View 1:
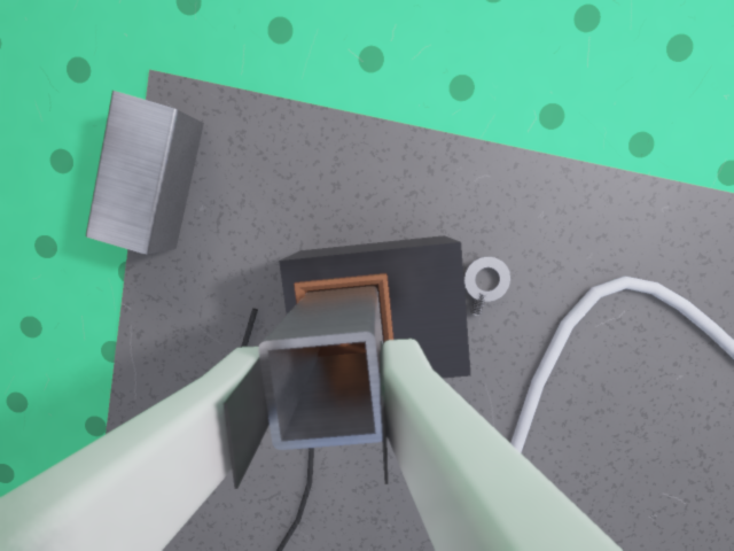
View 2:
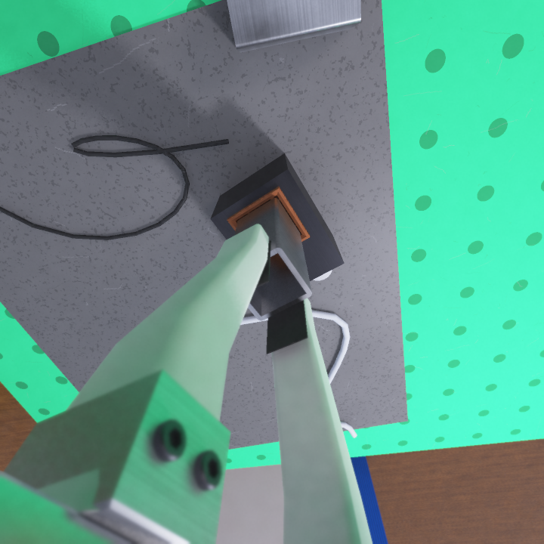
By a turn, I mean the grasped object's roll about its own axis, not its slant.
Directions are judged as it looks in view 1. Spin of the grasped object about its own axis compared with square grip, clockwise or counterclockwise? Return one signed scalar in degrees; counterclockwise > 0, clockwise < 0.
3
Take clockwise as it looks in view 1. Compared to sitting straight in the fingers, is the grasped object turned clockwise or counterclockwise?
counterclockwise
